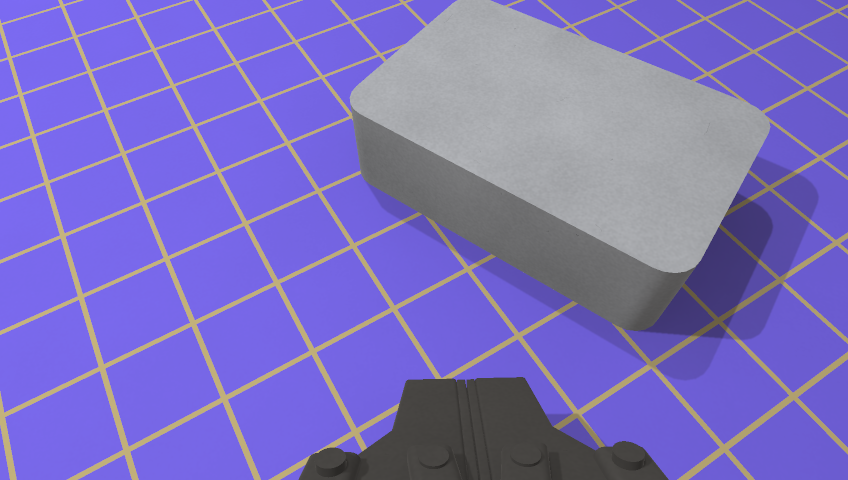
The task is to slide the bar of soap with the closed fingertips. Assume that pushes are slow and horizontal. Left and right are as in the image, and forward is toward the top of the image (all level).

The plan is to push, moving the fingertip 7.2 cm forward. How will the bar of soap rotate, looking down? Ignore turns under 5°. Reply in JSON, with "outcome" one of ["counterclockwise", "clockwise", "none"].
{"outcome": "clockwise"}
